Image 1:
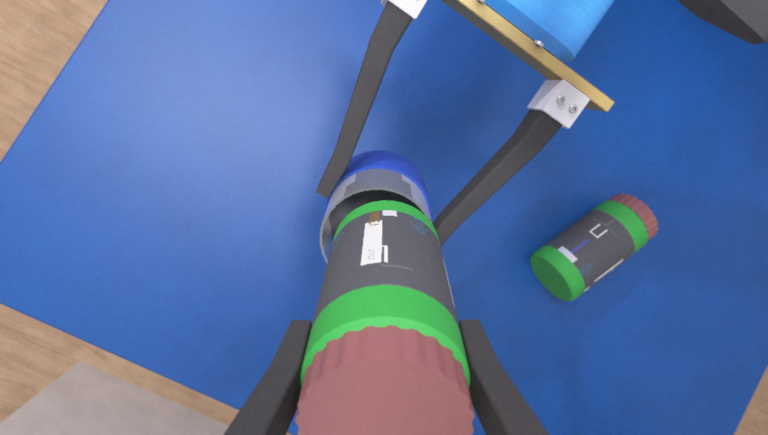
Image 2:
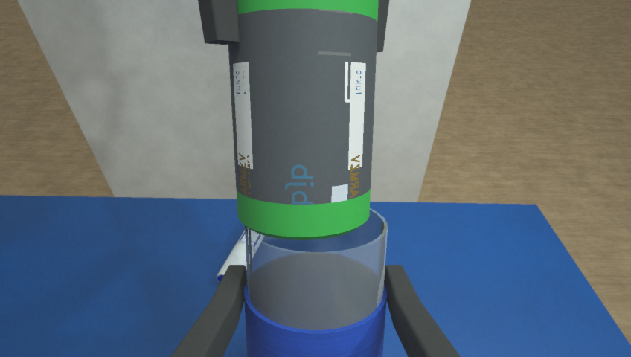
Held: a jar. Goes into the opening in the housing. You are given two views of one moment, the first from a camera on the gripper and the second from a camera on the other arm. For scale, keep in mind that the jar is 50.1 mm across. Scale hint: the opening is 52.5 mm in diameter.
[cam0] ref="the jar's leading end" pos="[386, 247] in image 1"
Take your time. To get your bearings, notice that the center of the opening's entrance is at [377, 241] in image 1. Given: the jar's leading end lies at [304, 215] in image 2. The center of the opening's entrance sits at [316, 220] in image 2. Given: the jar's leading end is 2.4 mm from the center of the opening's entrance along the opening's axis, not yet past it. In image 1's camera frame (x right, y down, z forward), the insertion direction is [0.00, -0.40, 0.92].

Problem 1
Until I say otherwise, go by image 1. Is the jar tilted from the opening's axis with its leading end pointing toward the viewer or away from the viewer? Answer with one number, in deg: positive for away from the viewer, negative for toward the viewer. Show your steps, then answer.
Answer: If it were straight, the jar would be seen about 28° from end-on
It's seen about 29° from end-on
Its tail end leans 29 - 28 = 1° away from the viewer, so its leading end points toward the viewer
So: -1
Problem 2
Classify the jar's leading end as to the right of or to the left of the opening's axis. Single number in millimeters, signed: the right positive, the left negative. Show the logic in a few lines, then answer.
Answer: Leading end at [386, 247], opening at [377, 241]
Gap along the axis ≈ 2.4 mm
Pushed straight in, it lands at [386, 245]
Its miss has a component of 9.1 px to the right
Scale that way ≈ 2.09 px/mm
Offset = 9.1 / 2.09 = 4.4 mm
So: +4.4
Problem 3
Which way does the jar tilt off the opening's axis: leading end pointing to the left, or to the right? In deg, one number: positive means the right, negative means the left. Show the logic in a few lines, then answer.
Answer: Leading end at [386, 247]
50 mm back along its center line: [385, 313]
If it were straight, that would be at [386, 311]
The difference has a component of 0.7 px to the left
At about 2.72 px/mm, that's 0.7 / 2.72 = 0.3 mm
Its tail end leans asin(0.3 / 50) = 0° that way
So: 0
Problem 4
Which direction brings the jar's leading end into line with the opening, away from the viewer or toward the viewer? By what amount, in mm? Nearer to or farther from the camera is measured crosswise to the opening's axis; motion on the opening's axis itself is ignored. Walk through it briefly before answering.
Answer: Image 1: leading end at [386, 247], opening at [377, 241]
Image 2: leading end at [304, 215], opening at [316, 220]
Let g be the gap along the axis, d the offset away from image 1's camera, and s the offset to the right in image 1
s ≈ 4.4 mm
In image 1 it looks 2.7 mm out along the axis: 0.45 g + 0.89 d - 0.02 s = 2.7
In image 2 it looks 1.9 mm out along the axis: 0.93 g + 0.32 d - 0.2 s = 1.9
Solving: g = 2.3 mm, d = 2.0 mm
So: toward, 2.0 mm
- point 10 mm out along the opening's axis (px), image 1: [376, 251]
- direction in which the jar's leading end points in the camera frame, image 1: [0.01, -0.42, 0.91]
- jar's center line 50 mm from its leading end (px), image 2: [303, 81]
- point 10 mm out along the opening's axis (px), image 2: [316, 196]
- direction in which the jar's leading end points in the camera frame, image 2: [0.00, 0.97, 0.24]
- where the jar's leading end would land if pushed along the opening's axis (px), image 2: [304, 221]
